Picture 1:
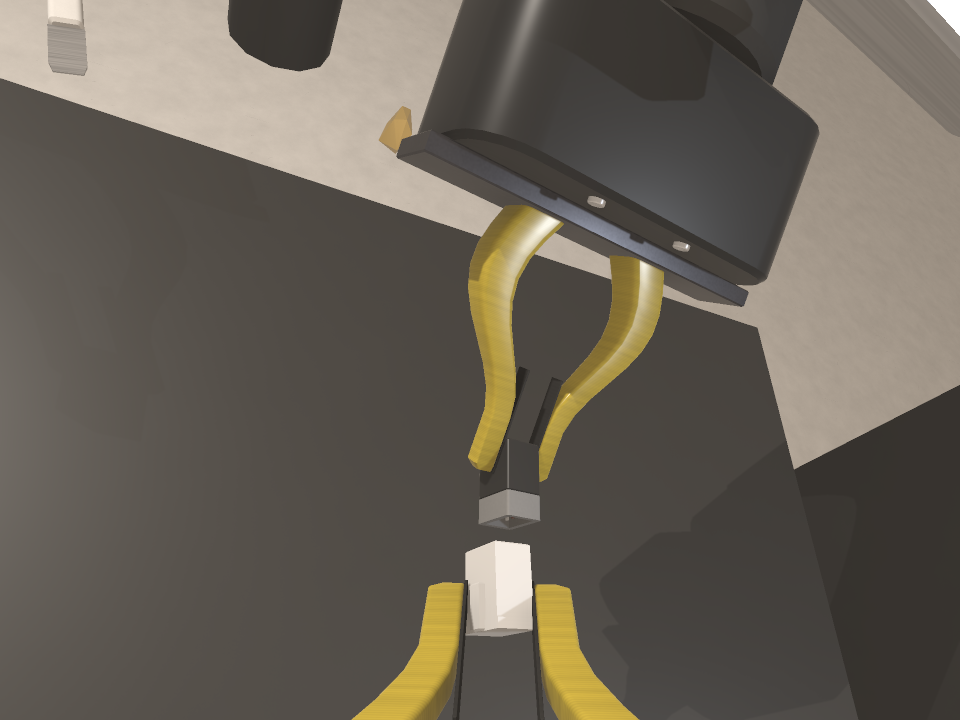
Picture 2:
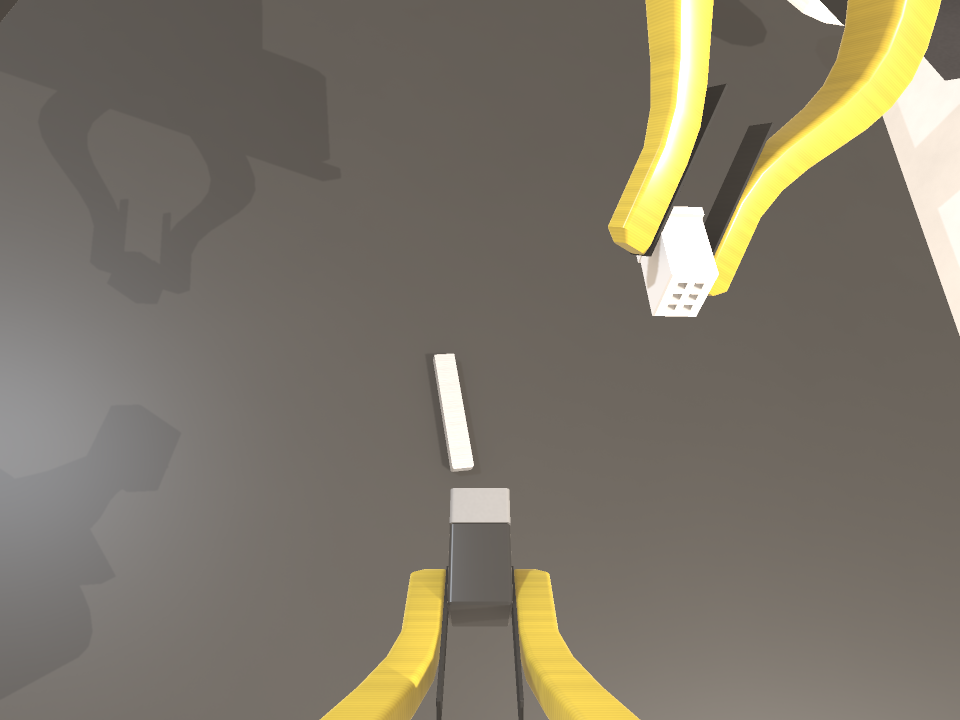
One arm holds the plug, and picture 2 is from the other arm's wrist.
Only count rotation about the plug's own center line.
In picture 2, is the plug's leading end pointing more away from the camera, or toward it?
Toward
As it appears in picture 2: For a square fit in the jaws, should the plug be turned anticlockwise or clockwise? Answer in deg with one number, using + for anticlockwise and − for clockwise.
-32
